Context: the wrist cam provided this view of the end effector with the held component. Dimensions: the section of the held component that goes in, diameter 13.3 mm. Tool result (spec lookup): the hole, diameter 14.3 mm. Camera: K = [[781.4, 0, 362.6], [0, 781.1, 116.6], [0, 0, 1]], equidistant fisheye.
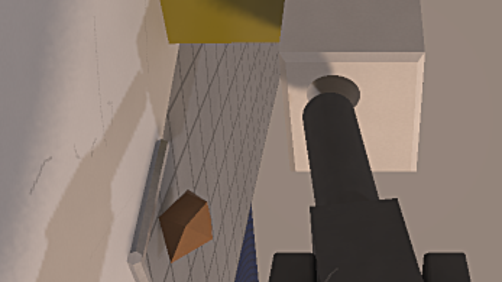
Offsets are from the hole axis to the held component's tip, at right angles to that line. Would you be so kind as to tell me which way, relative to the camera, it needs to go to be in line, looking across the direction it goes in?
Away from the camera

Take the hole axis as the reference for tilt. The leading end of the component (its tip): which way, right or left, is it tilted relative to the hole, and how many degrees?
Left, 7°

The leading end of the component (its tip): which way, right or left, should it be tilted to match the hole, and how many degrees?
Right, 7°

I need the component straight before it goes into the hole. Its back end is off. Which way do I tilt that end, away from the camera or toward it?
Away from the camera.

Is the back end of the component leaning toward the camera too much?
Yes

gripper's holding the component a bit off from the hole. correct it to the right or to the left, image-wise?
to the right
